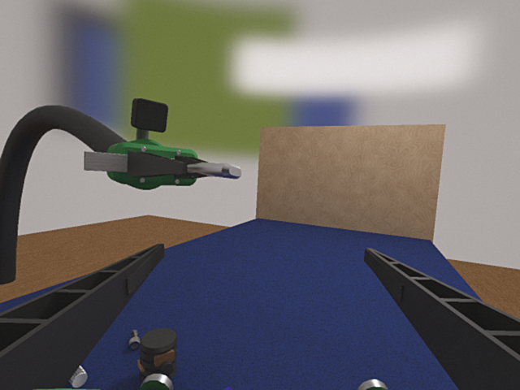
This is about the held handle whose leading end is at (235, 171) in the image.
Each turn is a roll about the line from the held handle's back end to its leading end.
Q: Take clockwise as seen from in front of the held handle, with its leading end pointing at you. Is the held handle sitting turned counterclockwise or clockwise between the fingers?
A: Clockwise

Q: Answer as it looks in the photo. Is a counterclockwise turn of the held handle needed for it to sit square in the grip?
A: Yes

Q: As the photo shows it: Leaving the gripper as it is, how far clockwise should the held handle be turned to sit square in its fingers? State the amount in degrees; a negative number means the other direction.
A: -11.1
